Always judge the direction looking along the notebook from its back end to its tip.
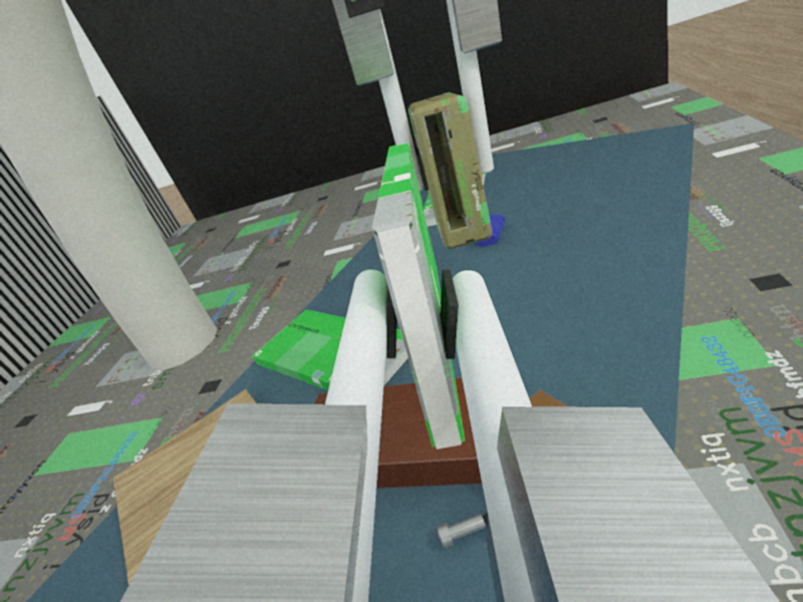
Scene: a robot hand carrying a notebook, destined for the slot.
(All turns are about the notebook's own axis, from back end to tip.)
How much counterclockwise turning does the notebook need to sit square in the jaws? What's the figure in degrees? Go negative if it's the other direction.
-14
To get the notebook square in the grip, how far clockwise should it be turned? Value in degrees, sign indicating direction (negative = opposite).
14
